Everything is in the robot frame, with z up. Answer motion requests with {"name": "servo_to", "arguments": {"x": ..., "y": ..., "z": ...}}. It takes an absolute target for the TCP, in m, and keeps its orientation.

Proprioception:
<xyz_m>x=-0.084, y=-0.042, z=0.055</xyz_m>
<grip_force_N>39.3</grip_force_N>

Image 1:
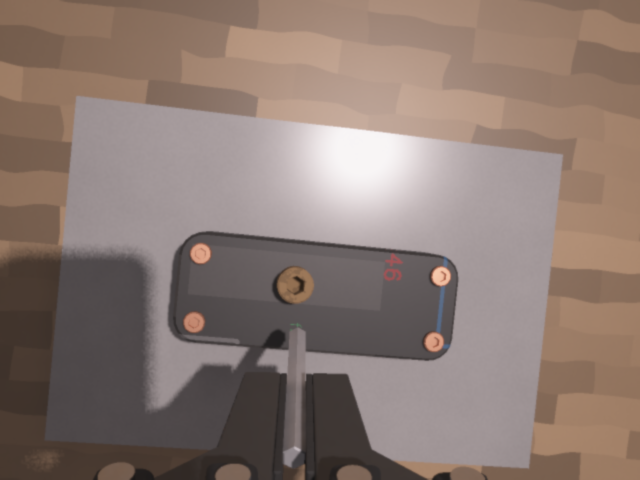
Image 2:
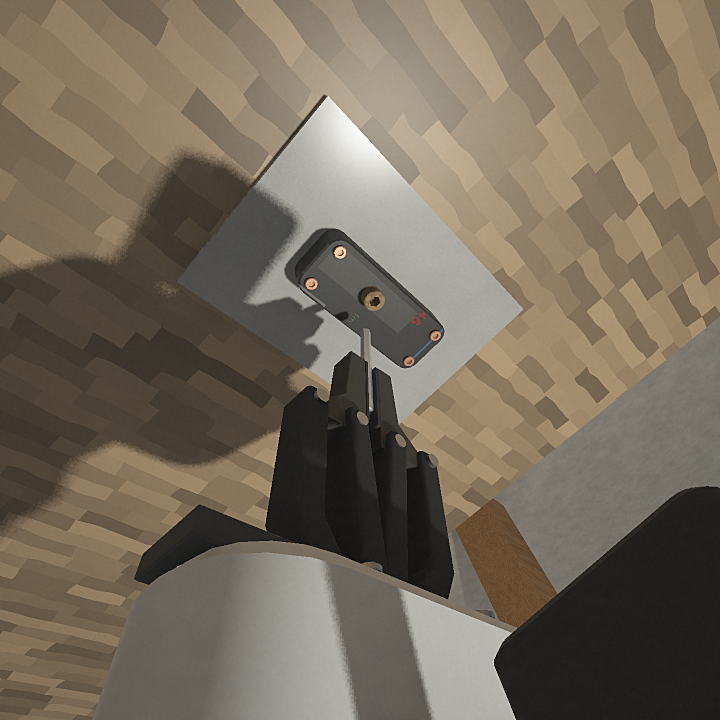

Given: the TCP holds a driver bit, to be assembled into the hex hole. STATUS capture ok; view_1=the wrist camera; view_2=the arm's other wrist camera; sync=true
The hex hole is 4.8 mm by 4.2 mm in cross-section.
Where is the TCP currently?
x=-0.084, y=-0.042, z=0.055
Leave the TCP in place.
{"name": "servo_to", "arguments": {"x": -0.084, "y": -0.042, "z": 0.055}}
